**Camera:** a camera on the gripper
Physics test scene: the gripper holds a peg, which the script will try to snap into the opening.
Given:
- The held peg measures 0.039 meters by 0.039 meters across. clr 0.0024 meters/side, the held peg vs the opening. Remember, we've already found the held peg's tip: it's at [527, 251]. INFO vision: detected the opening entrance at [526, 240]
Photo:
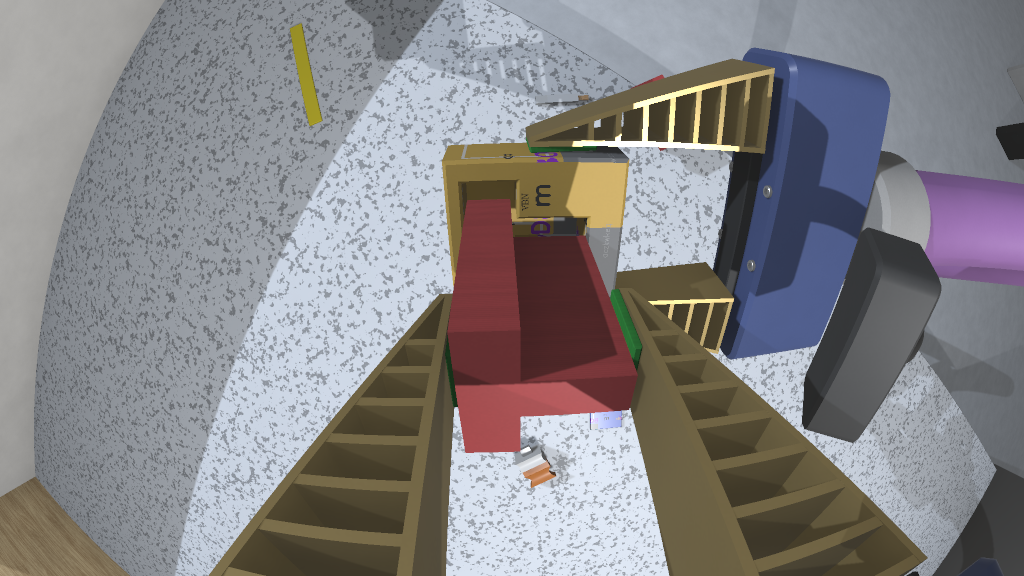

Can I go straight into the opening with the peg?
Yes. It's lined up and straight, so guide it straight in.
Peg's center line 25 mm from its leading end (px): [533, 292]
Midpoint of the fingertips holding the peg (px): [536, 317]
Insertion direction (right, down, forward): [-0.03, -0.55, 0.83]
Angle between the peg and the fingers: 0.0 degrees
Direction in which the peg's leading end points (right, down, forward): [-0.03, -0.55, 0.83]
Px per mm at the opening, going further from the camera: 2.5
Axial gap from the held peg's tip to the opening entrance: 0.88 cm
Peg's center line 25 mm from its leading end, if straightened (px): [533, 292]
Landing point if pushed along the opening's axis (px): [526, 240]
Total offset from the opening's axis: 0.00 cm
